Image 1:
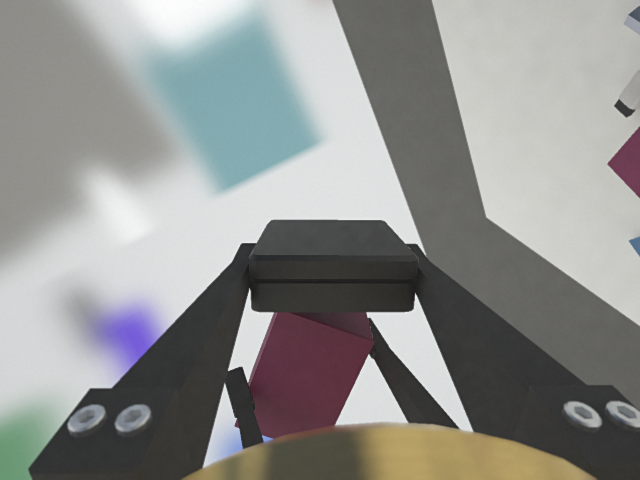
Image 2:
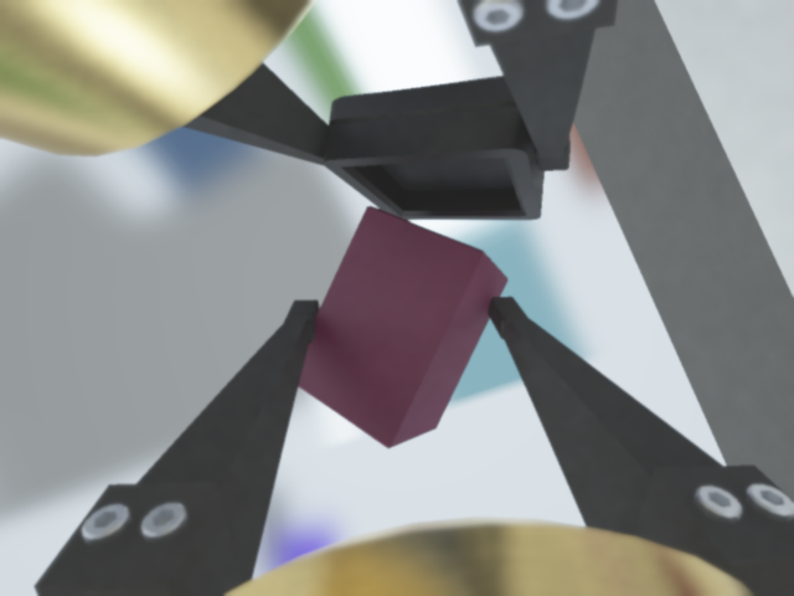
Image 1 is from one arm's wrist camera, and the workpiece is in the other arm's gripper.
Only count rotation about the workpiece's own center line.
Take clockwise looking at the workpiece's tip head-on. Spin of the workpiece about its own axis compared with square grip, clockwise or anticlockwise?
Clockwise

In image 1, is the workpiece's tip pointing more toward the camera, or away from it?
Toward

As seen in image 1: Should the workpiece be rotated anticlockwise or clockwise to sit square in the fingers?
Anticlockwise

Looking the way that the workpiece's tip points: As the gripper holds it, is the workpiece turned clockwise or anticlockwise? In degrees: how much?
Anticlockwise, 29 degrees

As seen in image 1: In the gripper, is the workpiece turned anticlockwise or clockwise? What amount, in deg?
Clockwise, 29 degrees
